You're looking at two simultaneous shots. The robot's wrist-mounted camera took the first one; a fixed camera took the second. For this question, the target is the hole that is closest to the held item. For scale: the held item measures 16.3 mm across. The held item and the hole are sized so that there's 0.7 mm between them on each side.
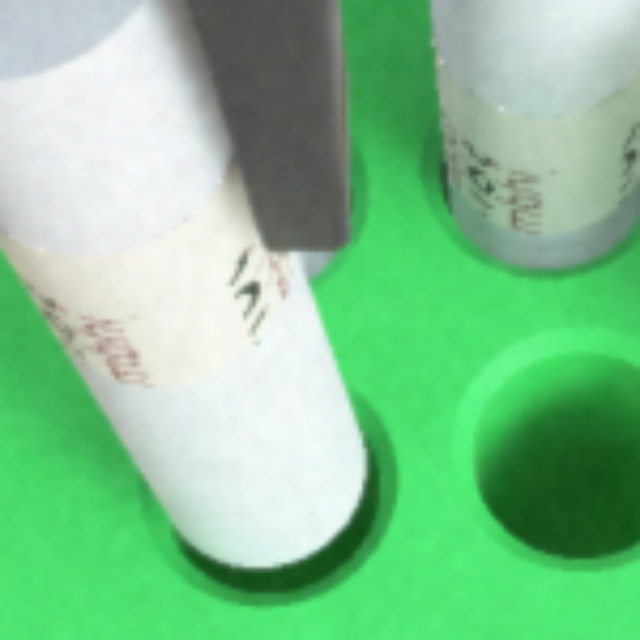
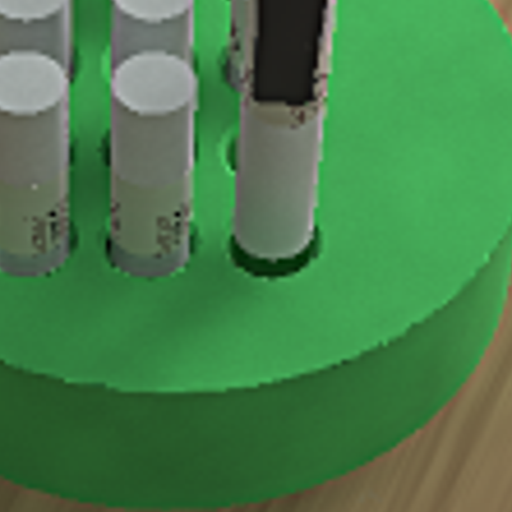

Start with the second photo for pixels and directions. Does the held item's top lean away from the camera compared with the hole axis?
no

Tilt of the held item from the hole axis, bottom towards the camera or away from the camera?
away
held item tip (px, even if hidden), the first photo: (263, 471)
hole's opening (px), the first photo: (268, 482)
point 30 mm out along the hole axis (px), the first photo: (219, 341)
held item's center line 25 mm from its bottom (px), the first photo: (208, 355)
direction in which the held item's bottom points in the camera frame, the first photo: [0.06, 0.28, 0.96]
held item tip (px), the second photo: (272, 231)
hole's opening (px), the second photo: (271, 240)
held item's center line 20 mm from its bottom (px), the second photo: (277, 166)
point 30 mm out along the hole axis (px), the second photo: (279, 137)
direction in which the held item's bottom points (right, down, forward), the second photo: [0.02, 0.50, 0.87]
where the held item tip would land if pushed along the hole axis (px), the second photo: (271, 240)
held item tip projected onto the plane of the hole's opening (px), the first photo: (267, 483)

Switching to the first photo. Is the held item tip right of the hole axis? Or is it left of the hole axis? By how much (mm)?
0.1 mm left
